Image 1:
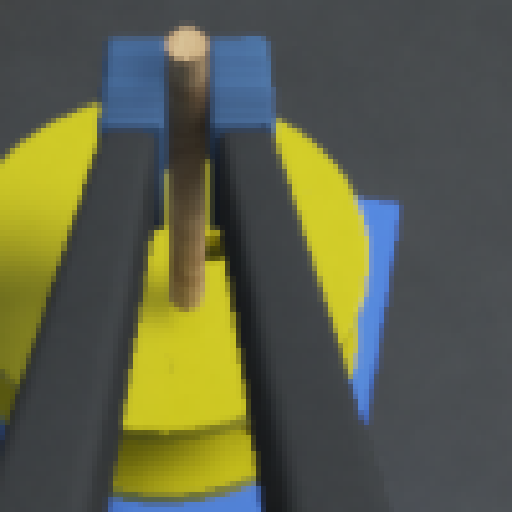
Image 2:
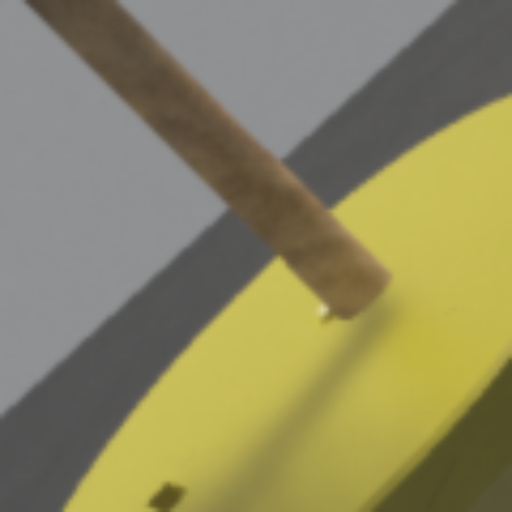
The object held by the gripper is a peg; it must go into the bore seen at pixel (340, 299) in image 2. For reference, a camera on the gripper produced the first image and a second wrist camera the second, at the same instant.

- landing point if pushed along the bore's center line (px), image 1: [186, 302]
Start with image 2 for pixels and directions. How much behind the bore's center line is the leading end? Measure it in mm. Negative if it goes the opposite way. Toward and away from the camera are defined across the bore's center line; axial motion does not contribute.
-11
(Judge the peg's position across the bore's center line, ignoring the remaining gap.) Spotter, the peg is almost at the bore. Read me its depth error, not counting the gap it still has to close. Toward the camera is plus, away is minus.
+11 mm
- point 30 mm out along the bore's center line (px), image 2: [70, 37]
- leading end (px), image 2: [366, 296]
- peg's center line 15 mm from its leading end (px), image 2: [217, 148]
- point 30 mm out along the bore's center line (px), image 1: [210, 131]
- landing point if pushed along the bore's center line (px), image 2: [382, 312]
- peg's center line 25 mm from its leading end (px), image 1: [186, 204]
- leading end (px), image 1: [186, 297]
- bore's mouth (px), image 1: [211, 246]
